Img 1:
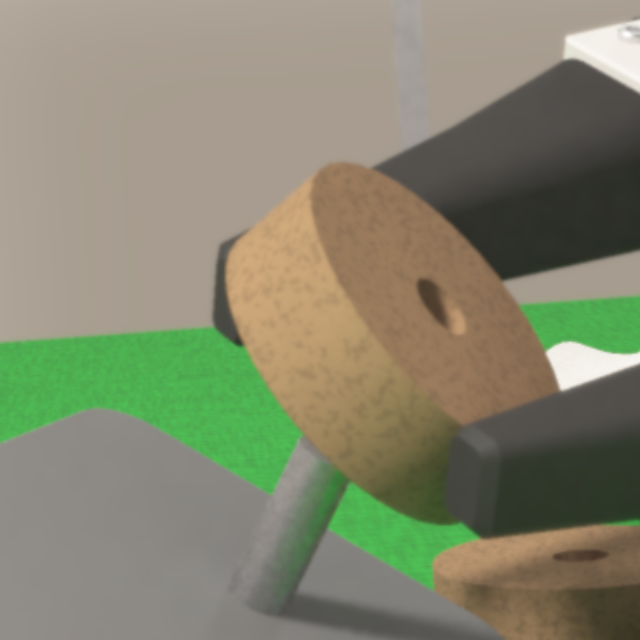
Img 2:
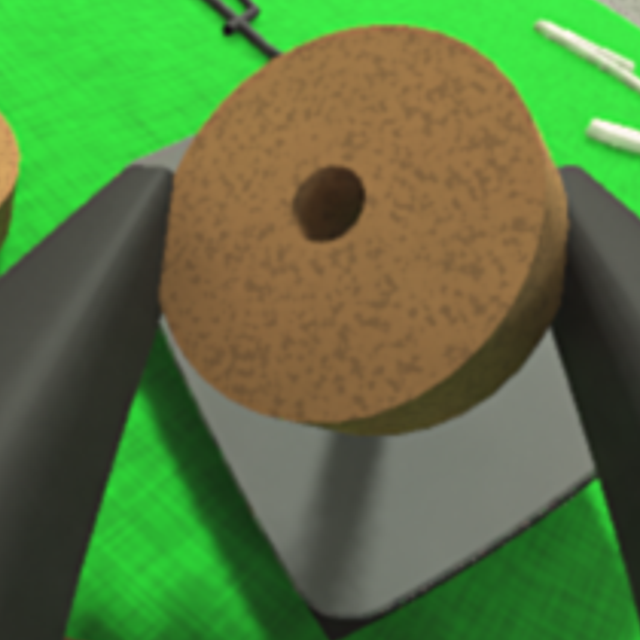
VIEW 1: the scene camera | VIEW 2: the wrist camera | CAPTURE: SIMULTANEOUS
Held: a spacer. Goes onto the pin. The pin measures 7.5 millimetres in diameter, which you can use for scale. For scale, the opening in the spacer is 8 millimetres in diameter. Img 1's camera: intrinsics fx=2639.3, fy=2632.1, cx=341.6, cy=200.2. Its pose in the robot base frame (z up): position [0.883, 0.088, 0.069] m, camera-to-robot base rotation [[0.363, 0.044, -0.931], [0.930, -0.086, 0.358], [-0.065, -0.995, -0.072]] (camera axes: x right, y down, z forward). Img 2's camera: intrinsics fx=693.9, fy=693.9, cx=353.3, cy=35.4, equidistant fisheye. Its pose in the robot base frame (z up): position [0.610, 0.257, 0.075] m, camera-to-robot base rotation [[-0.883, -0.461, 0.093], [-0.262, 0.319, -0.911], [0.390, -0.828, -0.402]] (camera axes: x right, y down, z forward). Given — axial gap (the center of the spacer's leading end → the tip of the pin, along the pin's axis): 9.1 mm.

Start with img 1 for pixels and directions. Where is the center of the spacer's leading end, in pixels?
(355, 377)
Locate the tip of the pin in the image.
(328, 452)
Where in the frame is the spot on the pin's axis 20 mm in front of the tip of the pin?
(402, 301)
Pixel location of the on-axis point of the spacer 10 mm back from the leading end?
(417, 325)
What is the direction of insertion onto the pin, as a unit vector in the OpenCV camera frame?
[-0.42, 0.88, 0.23]
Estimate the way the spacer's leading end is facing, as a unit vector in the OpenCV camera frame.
[-0.70, 0.61, 0.37]
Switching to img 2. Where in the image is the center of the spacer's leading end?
(384, 250)
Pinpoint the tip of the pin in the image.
(371, 286)
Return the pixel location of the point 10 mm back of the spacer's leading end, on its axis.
(344, 217)
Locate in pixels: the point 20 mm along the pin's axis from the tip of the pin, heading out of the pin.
(365, 193)
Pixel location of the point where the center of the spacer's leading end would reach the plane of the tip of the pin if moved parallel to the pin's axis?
(385, 287)
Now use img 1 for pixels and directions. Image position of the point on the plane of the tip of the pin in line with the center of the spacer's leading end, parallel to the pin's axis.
(321, 445)
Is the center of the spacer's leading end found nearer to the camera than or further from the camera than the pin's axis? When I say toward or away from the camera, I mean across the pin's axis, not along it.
further
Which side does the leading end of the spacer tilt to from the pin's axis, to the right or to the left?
left
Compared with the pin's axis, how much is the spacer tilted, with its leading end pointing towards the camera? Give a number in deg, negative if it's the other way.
-9.3
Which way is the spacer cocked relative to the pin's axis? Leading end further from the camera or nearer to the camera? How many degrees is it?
9.3° further
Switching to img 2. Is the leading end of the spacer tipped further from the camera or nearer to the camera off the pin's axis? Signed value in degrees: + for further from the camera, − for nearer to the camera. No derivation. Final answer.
8.7
